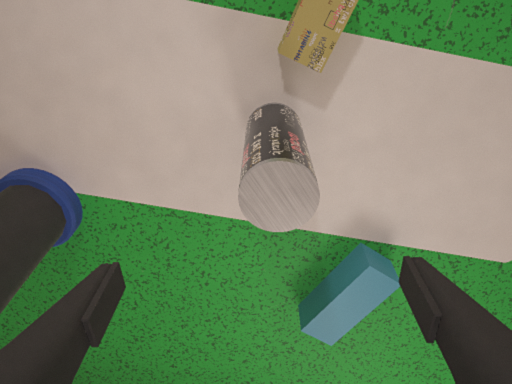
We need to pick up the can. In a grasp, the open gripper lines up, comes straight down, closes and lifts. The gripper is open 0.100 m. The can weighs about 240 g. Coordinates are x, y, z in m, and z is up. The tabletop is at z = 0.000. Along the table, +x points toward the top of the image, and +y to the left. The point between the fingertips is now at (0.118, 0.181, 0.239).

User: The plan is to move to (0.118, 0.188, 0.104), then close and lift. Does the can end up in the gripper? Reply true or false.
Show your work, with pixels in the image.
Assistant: Open fingertips: (177, 140) and (324, 136)
Their height above the table: 0.104 m
Way in: clear.
The fingers overlap it by 0.030 m from their tips.
They only catch its edge, so the first finger pushes it aside.
Answer: false

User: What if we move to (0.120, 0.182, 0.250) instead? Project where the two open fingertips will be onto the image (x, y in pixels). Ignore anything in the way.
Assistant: (106, 293) and (407, 287)

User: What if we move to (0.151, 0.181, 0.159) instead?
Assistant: (164, 120) and (360, 113)
